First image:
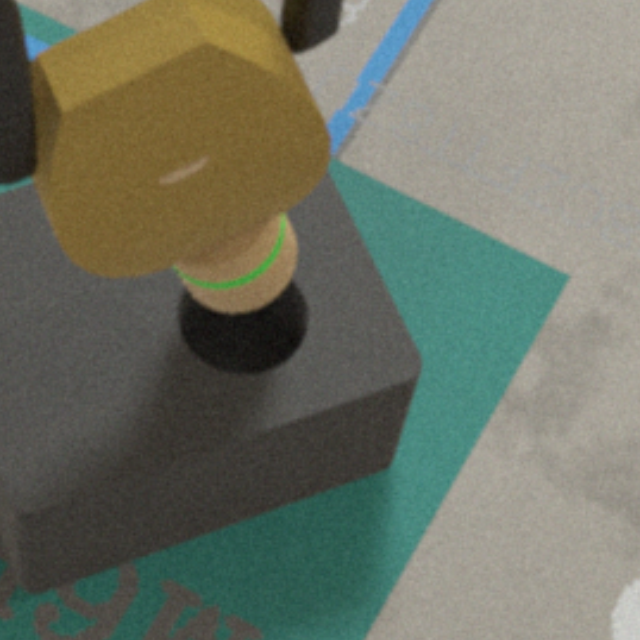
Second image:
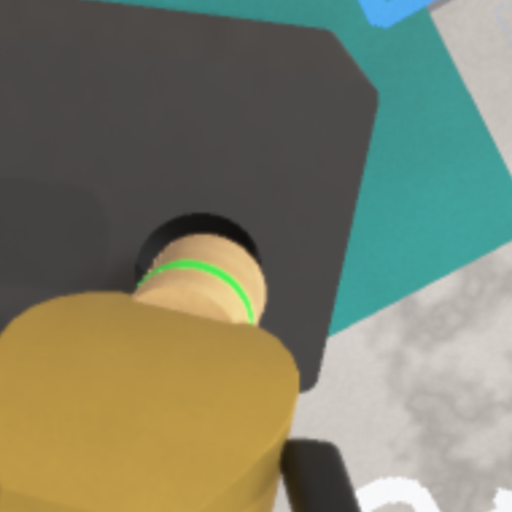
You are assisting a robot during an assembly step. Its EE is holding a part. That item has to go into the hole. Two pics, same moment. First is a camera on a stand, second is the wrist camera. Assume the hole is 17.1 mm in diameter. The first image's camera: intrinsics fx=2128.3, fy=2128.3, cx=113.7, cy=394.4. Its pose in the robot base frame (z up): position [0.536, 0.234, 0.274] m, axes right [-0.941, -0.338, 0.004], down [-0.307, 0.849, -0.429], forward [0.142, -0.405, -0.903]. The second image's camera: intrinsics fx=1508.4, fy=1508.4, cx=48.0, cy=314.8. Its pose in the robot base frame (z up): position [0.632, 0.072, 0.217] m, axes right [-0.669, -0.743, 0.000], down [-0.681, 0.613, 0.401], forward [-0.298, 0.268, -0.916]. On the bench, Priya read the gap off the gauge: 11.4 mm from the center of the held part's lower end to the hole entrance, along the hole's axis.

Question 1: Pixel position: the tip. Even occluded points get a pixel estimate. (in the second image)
(207, 287)
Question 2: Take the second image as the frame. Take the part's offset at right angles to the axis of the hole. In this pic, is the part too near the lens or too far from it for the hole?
Too near
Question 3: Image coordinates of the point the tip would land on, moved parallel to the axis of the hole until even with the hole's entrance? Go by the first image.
(233, 300)
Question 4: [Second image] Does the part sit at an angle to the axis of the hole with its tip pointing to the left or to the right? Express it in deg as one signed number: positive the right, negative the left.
16
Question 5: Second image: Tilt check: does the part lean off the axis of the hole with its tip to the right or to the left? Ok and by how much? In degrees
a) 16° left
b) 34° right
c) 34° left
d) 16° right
d
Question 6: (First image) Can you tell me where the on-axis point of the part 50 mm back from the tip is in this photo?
(146, 93)
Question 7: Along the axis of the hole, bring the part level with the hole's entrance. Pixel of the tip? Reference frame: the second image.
(199, 255)
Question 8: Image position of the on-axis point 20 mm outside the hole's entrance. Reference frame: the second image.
(213, 334)
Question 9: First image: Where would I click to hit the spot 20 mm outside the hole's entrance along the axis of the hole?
(252, 239)
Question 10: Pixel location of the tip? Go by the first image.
(238, 257)
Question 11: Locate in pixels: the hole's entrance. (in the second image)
(198, 272)
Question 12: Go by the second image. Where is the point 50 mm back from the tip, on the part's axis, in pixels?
(106, 482)
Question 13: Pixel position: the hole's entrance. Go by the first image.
(243, 315)
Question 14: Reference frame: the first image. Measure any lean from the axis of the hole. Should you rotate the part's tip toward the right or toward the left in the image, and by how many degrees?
Toward the left, 13°
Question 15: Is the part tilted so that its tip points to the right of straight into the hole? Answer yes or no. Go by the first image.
yes
